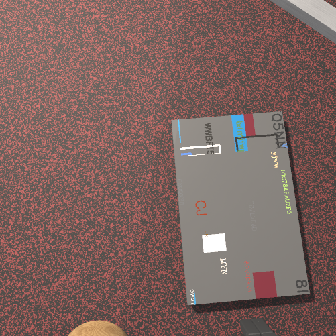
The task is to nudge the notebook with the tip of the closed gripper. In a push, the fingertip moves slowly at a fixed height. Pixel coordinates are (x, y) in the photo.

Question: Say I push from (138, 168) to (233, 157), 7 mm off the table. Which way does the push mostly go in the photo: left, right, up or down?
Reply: right

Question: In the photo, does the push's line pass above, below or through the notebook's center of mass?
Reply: Above it

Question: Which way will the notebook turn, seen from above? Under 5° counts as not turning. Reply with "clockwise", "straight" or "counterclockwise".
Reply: clockwise
